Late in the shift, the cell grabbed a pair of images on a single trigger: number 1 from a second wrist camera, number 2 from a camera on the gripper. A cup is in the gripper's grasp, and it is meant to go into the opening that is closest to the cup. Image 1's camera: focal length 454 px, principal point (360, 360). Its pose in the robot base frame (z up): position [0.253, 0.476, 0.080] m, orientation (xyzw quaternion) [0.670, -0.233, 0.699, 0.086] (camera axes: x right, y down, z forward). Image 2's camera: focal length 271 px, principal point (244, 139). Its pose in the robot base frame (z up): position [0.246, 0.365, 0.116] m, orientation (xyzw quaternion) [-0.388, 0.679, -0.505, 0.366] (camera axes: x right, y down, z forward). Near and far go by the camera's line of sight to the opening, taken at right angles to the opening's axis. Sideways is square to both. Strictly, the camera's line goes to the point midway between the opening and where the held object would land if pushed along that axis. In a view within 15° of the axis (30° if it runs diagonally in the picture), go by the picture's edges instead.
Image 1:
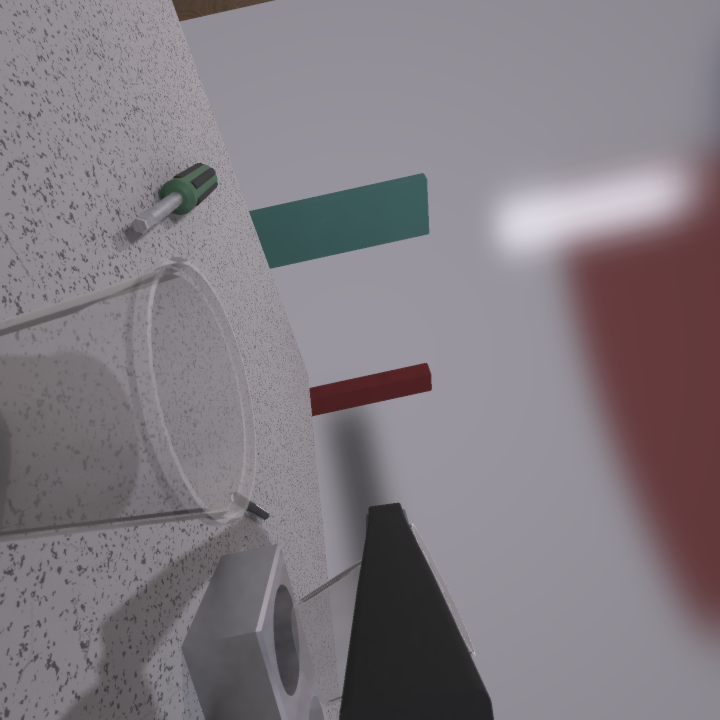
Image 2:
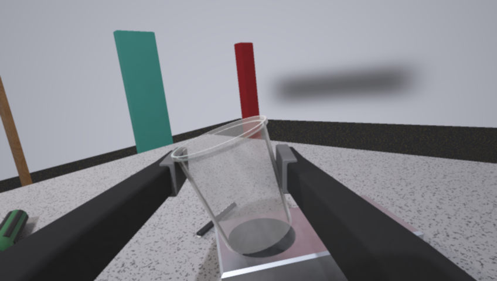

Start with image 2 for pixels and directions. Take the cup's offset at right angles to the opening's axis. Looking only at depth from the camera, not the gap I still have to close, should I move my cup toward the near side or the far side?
Toward the far side.
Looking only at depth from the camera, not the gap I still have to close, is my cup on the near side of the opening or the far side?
It's on the near side.
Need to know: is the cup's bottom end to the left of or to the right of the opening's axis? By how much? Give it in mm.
1.5 mm left
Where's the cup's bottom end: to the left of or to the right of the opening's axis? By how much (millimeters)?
1.5 mm left
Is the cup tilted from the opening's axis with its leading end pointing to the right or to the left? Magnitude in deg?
15 degrees right
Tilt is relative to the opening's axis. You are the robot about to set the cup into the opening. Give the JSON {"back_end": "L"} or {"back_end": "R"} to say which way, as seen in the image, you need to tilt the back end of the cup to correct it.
{"back_end": "R"}
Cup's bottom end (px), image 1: (314, 650)
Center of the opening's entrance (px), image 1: (287, 637)
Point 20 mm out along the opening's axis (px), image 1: (336, 626)
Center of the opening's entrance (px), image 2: (261, 235)
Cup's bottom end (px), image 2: (258, 229)
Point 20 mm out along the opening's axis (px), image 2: (258, 203)
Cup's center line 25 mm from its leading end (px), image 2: (240, 186)
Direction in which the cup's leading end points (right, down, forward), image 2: [0.36, 0.91, 0.21]
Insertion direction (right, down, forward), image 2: [0.10, 0.97, 0.22]
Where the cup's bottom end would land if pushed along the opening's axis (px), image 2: (260, 251)
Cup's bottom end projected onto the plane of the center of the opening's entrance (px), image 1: (280, 657)
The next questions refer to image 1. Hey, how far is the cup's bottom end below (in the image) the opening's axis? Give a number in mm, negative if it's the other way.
6.1
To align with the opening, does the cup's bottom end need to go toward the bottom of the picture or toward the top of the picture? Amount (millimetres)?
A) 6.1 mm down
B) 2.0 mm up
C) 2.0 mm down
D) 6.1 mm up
D
